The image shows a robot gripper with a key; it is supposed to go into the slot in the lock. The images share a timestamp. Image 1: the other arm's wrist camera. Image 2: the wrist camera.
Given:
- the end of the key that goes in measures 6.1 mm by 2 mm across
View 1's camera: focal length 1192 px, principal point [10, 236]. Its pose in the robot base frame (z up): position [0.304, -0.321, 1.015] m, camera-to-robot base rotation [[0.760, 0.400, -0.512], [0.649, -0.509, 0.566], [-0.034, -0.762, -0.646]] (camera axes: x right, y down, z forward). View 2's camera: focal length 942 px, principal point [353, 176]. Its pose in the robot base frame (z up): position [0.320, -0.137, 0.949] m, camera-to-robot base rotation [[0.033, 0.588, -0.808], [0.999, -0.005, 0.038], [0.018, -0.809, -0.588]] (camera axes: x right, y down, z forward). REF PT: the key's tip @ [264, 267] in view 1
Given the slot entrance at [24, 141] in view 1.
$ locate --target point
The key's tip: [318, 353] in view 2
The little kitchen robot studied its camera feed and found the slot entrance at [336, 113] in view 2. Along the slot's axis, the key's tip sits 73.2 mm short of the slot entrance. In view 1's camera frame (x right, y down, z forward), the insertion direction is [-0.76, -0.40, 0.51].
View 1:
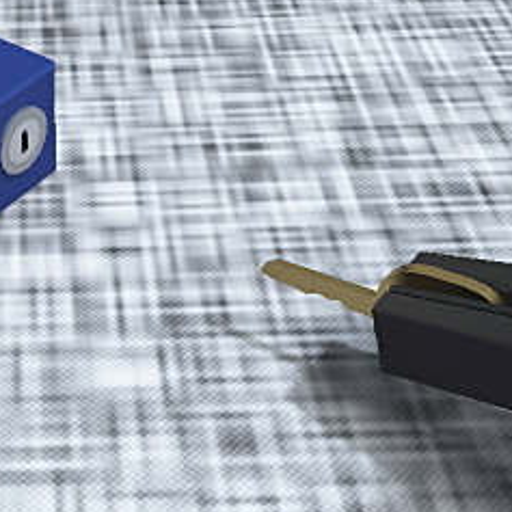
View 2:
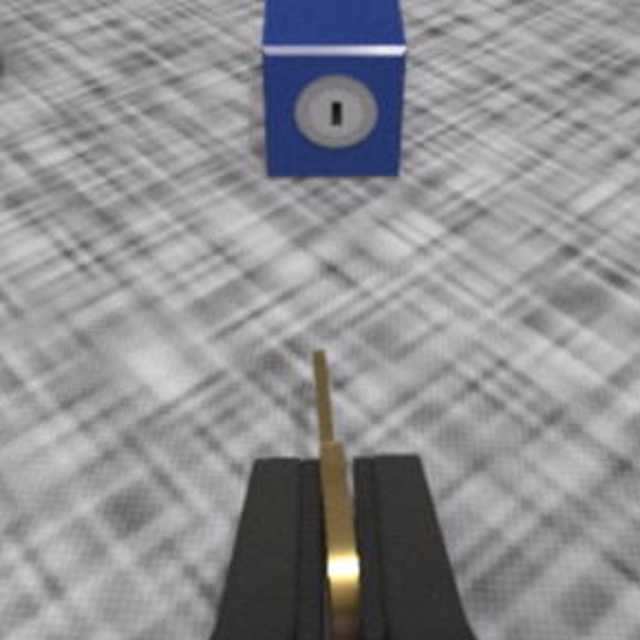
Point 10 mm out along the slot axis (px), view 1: [54, 155]
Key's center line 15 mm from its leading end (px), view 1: [326, 288]
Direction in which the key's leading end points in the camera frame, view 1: [-0.79, -0.29, 0.54]
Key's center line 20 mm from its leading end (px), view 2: [327, 446]
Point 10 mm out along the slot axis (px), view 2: [337, 138]
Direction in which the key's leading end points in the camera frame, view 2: [-0.10, -0.51, 0.86]
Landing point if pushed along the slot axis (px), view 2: [317, 112]
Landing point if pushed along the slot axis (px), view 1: [13, 148]

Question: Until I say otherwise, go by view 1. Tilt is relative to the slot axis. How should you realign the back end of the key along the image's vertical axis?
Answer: Tilt it down

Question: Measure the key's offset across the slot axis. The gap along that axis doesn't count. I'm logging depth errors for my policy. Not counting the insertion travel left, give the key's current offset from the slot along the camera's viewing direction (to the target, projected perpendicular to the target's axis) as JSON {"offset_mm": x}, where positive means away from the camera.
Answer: {"offset_mm": -3}

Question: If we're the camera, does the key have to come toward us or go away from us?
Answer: away from us
